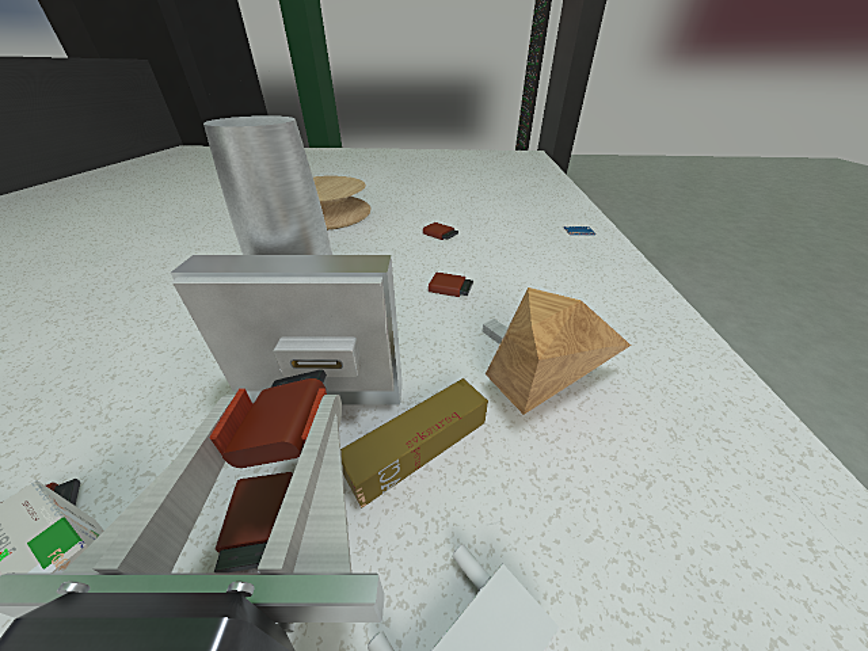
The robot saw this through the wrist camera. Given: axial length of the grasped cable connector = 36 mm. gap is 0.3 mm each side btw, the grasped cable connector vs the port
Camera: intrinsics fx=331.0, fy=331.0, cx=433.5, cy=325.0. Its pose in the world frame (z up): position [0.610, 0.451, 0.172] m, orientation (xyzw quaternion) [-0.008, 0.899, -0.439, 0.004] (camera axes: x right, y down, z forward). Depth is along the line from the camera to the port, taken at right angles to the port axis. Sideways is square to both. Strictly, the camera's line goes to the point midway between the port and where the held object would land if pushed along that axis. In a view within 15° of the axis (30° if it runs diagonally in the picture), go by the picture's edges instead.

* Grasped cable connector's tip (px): [300, 378]
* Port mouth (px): [316, 364]
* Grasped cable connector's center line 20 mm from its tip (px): [281, 416]
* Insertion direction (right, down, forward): [0.00, -0.62, 0.79]
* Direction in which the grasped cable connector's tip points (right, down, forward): [0.02, -0.57, 0.82]
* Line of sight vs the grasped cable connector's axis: 48.4°
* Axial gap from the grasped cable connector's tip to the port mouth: 21 mm
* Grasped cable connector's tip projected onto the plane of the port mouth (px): [314, 345]
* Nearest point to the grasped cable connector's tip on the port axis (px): [303, 397]
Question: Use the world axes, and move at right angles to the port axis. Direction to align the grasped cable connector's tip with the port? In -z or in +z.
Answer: -z
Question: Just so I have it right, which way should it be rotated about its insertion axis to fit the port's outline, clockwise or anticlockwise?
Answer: Clockwise
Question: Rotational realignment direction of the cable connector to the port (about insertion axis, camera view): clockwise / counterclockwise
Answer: clockwise
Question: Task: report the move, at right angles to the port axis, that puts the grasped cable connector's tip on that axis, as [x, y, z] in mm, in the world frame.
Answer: [1.6, 0.0, -12.3]
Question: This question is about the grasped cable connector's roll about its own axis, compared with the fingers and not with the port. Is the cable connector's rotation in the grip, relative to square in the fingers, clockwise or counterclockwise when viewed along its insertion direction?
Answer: Counterclockwise
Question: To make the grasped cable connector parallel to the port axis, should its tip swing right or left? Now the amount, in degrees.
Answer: 2.7° left
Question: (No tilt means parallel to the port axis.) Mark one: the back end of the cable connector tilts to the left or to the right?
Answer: left
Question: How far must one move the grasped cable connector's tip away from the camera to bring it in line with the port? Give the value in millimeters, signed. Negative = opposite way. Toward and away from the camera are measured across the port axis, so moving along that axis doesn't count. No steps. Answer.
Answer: +12
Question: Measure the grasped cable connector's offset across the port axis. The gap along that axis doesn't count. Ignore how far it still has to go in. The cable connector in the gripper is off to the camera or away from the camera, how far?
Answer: To the camera, 12 mm.
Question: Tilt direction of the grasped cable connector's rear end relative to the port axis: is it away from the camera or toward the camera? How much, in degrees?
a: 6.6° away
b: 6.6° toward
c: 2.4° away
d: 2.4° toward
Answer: d
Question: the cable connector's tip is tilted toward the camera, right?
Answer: no
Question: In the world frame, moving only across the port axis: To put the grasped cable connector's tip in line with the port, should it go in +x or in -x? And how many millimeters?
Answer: 2 mm +x
